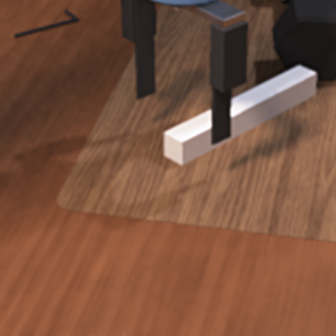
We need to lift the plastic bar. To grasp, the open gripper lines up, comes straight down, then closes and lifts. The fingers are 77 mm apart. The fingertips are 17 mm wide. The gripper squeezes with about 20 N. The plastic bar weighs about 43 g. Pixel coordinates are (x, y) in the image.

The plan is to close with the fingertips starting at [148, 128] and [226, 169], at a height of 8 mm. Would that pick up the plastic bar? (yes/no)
yes
